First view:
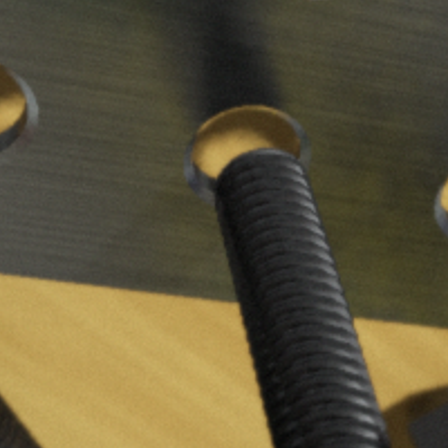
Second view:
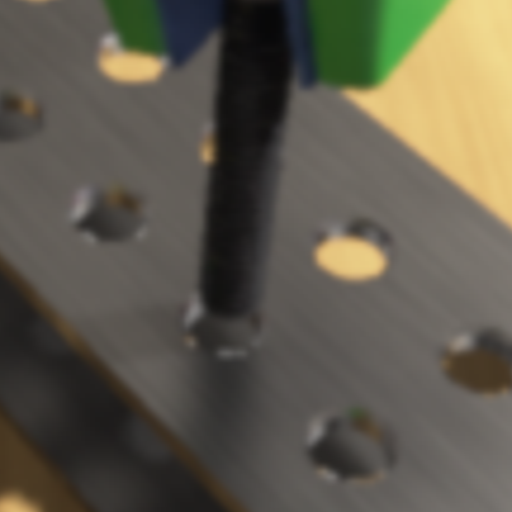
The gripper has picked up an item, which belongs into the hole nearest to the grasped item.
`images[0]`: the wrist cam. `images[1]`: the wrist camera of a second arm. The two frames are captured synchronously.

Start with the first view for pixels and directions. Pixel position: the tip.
(260, 185)

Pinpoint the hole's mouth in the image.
(247, 160)

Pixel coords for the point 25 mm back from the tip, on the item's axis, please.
(318, 398)

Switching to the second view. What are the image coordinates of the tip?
(230, 297)

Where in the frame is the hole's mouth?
(223, 320)

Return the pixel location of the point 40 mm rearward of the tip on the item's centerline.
(260, 20)

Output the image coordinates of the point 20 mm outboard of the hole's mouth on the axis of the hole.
(235, 200)

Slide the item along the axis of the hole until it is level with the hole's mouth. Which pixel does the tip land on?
(227, 320)

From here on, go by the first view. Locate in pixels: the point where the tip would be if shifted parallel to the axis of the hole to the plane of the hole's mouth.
(252, 156)

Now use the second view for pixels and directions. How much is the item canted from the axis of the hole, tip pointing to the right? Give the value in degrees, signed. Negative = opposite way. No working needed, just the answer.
-0.2

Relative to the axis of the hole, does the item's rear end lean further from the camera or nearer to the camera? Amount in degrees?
Further, 0.2°

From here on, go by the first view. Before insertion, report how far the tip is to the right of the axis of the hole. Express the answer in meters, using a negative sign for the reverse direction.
0.0005
